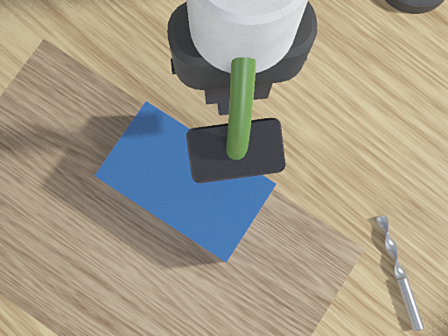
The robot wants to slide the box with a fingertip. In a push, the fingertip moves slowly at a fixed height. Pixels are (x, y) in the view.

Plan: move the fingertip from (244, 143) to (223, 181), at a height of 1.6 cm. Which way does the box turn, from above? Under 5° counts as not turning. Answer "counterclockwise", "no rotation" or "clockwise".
clockwise
